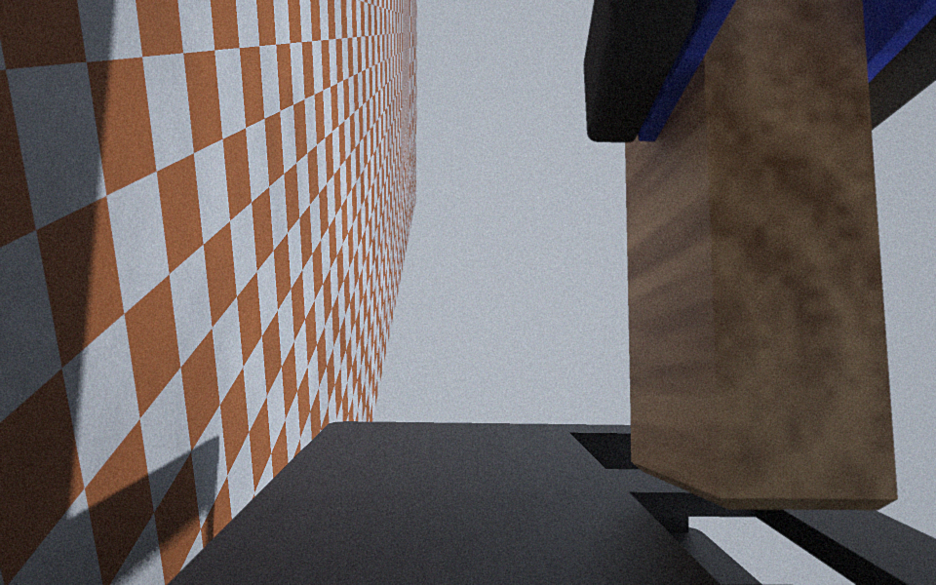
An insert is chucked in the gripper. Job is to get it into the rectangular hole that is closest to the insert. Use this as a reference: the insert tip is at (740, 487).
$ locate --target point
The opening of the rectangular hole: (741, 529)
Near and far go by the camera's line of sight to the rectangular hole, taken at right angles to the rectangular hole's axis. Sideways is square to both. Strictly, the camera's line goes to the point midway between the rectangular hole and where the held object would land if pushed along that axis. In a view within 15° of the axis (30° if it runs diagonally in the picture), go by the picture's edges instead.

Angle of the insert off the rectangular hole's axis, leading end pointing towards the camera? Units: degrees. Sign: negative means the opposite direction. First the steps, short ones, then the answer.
Leading end at (740, 487)
50 mm back along its center line: (723, 71)
If it were straight, that would be at (742, 53)
The difference has a component of 13.6 px further from the camera
At about 2.75 px/mm, that's 13.6 / 2.75 = 4.9 mm
Its tail end leans asin(4.9 / 50) = 6° that way, so its leading end points nearer to the camera
So: +6

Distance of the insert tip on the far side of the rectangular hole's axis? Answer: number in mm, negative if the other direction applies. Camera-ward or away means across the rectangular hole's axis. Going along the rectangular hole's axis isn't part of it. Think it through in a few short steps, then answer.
Leading end at (740, 487), rectangular hole at (741, 529)
Gap along the axis ≈ 4.3 mm
Pushed straight in, it lands at (739, 526)
Its miss has a component of 3.2 px further from the camera
Scale that way ≈ 2.52 px/mm
Offset = 3.2 / 2.52 = 1.3 mm
So: +1.3

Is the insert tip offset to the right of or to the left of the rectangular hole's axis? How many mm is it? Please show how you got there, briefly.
Leading end at (740, 487), rectangular hole at (741, 529)
Gap along the axis ≈ 4.3 mm
Pushed straight in, it lands at (739, 526)
Its miss has a component of 1.9 px to the left
Scale that way ≈ 9.58 px/mm
Offset = 1.9 / 9.58 = 0.2 mm
So: Left, 0.2 mm

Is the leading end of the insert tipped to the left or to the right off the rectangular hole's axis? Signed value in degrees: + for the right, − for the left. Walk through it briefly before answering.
Leading end at (740, 487)
50 mm back along its center line: (723, 71)
If it were straight, that would be at (742, 53)
The difference has a component of 19.8 px to the left
At about 8.95 px/mm, that's 19.8 / 8.95 = 2.2 mm
Its tail end leans asin(2.2 / 50) = 3° that way, so its leading end points to the right
So: +3

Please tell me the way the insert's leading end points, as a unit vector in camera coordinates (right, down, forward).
[-0.01, 0.99, -0.14]

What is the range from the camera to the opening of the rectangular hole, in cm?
8.9 cm
